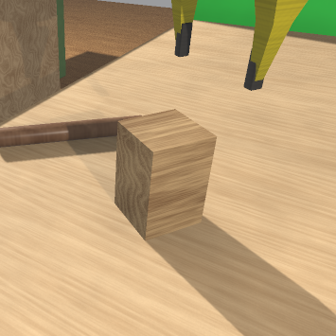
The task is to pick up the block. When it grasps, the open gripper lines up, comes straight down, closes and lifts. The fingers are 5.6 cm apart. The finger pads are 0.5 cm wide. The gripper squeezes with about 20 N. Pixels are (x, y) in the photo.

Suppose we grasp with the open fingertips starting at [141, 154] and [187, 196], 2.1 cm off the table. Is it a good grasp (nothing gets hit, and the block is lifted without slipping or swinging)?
No.
